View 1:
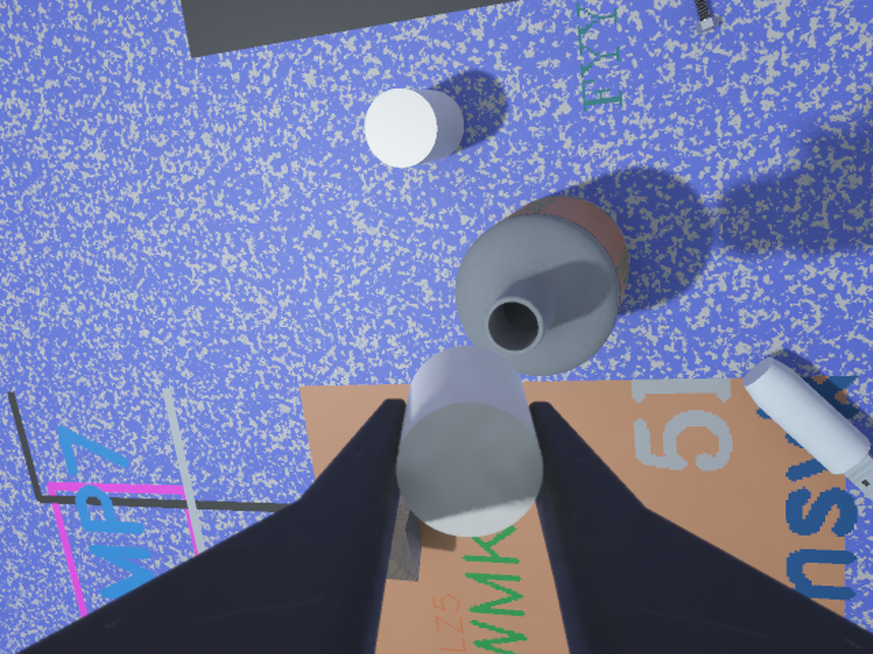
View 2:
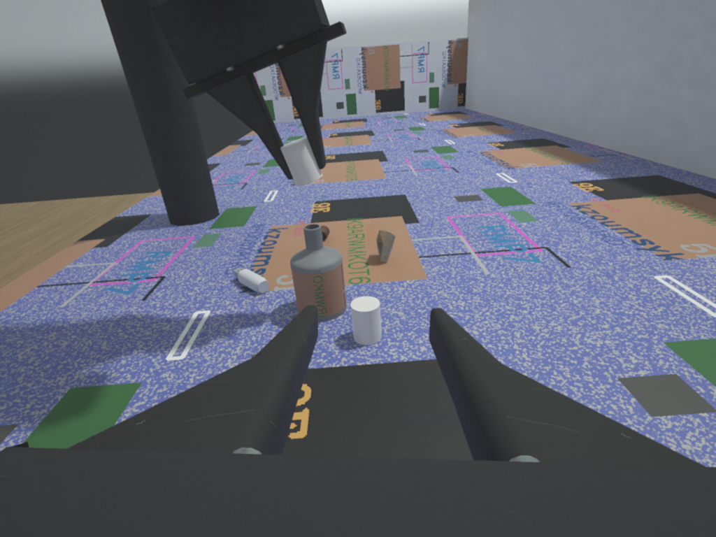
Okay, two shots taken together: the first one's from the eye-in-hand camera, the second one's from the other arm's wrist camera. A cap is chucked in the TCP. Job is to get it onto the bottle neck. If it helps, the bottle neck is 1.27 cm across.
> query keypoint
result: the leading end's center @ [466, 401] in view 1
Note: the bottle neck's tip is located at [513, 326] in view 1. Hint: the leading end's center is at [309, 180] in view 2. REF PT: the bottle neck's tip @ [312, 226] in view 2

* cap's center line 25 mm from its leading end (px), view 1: [469, 465]
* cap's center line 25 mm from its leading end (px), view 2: [295, 145]
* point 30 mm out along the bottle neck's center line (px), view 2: [306, 185]
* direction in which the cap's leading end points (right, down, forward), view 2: [0.33, 0.85, 0.42]
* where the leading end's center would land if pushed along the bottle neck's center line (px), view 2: [315, 224]
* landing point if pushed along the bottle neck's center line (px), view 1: [506, 345]
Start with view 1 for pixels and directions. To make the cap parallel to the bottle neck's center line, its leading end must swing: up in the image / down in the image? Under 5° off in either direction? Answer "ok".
ok
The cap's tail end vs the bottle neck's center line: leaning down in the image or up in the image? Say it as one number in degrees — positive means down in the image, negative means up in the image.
-1.5
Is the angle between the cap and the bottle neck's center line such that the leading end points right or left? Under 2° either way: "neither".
left
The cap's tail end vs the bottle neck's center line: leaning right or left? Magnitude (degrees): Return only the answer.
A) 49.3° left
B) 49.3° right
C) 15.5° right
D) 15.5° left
C
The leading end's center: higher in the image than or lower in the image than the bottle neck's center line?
lower
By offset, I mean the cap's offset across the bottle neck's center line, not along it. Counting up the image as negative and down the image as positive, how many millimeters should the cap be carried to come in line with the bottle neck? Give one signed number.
-4.2 mm
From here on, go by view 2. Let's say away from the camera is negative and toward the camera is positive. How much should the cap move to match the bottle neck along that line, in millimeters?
+3.8 mm
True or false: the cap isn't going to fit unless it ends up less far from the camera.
True
